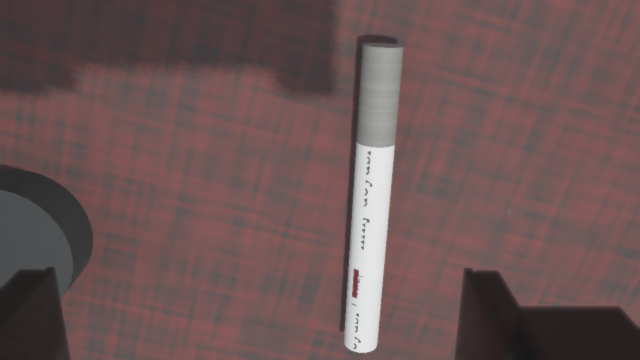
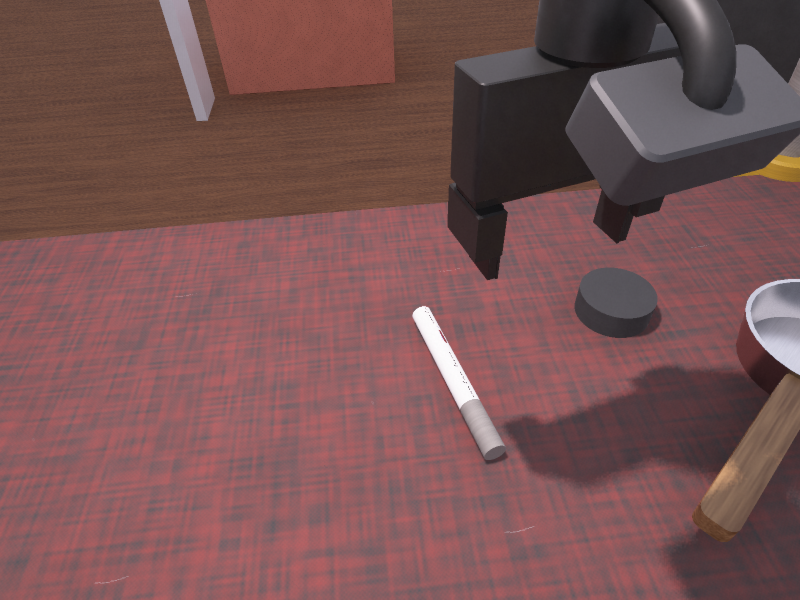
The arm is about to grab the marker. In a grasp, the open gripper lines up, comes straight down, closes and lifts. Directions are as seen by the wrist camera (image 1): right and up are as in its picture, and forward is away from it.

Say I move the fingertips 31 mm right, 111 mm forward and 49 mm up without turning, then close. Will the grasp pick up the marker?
No

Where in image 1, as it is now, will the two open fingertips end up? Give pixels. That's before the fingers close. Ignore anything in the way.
(276, 119) and (469, 120)

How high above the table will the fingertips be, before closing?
26 mm

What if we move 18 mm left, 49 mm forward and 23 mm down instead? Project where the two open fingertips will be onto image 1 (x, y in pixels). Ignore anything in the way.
(80, 359) and (350, 359)
